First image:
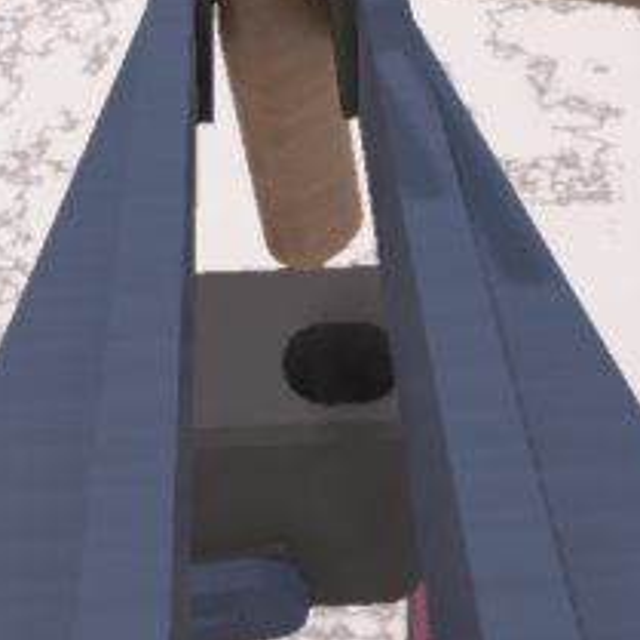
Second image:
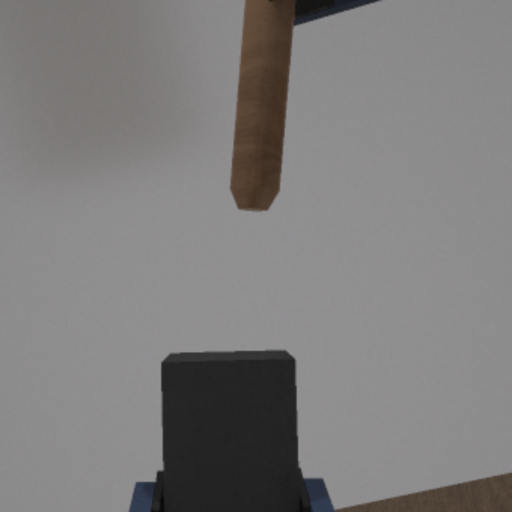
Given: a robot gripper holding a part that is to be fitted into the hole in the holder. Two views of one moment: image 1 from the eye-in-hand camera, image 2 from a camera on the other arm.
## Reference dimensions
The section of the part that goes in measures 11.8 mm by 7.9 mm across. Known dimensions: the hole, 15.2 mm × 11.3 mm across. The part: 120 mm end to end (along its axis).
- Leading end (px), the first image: (318, 245)
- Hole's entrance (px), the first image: (342, 362)
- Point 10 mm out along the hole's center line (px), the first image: (343, 314)
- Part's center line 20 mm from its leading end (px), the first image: (299, 145)
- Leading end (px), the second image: (252, 209)
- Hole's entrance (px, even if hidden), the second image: (236, 354)
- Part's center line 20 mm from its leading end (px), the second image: (261, 109)
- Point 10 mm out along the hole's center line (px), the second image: (235, 305)
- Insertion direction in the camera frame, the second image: [0.03, 1.00, -0.05]
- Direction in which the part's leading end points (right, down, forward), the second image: [-0.08, 1.00, 0.05]
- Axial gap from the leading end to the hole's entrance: 29 mm
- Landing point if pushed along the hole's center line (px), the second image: (256, 353)
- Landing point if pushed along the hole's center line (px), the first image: (316, 392)
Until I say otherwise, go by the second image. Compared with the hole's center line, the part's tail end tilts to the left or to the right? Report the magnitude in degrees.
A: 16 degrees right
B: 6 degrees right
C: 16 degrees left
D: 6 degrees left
B
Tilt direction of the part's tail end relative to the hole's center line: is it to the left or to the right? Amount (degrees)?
Right, 6 degrees
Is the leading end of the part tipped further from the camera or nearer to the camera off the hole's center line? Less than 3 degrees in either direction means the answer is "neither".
Further
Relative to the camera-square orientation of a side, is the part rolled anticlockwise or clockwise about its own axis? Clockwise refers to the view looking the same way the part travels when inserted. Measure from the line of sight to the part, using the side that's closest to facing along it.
Anticlockwise
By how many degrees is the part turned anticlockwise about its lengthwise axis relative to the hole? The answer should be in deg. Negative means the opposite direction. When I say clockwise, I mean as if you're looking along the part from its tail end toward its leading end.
29
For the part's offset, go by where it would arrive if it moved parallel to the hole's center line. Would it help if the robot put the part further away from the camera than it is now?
Yes
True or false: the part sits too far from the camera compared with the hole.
False
